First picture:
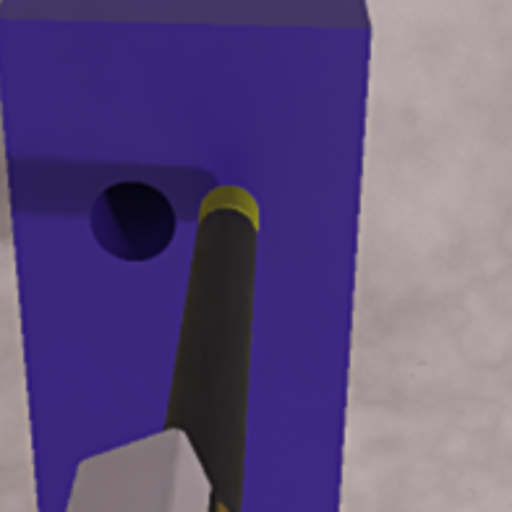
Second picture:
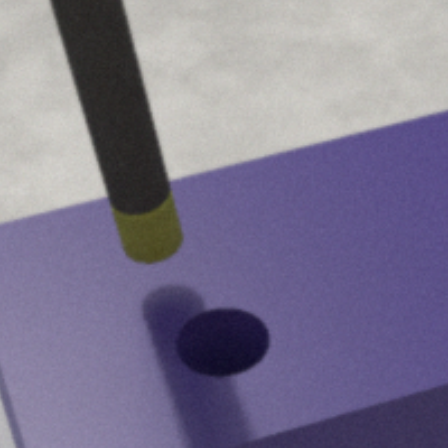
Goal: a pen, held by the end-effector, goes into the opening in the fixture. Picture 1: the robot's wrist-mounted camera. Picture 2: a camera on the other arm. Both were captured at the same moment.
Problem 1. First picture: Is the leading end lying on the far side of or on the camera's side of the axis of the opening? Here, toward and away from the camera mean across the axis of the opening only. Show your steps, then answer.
The first picture: leading end at (229, 212), opening at (133, 222)
The second picture: leading end at (154, 245), opening at (223, 341)
Let g be the gap along the axis, d the offset away from the first picture's camera, and s the offset to the right in the first picture
s ≈ 15.1 mm
In the first picture it looks -4.0 mm out along the axis: 0.41 g + 0.91 d - 0.07 s = -4.0
In the second picture it looks 15.5 mm out along the axis: 0.68 g + 0.09 d + 0.73 s = 15.5
Solving: g = 7.5 mm, d = -6.6 mm
Answer: Camera's side

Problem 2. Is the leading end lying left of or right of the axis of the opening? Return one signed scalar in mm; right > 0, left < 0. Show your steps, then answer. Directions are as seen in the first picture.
Leading end at (229, 212), opening at (133, 222)
Gap along the axis ≈ 7.6 mm
Pushed straight in, it lands at (229, 192)
Its miss has a component of 94.1 px right
Scale that way ≈ 6.22 px/mm
Offset = 94.1 / 6.22 = 15.1 mm
Answer: 15.1

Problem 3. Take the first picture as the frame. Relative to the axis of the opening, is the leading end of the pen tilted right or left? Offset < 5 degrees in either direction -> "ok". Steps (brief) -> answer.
Leading end at (229, 212)
50 mm back along its center line: (215, 340)
If it were straight, that would be at (228, 372)
The difference has a component of 15.9 px left
At about 7.86 px/mm, that's 15.9 / 7.86 = 2.0 mm
Its back end leans asin(2.0 / 50) = 2° that way, so its leading end points right
Answer: ok

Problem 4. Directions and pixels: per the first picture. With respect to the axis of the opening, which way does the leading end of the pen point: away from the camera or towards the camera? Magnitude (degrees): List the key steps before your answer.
If it were straight, the pen would be seen about 24° from end-on
It's seen about 19° from end-on
Its back end leans 24 - 19 = 5° towards the camera, so its leading end points away from the camera
Answer: Away, 5 degrees
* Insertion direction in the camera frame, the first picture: [-0.03, -0.60, 0.80]
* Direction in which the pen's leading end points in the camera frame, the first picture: [0.00, -0.53, 0.85]
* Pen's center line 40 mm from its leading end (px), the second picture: (99, 45)
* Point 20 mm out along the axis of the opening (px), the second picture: (211, 245)
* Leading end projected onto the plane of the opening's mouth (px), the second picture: (159, 280)
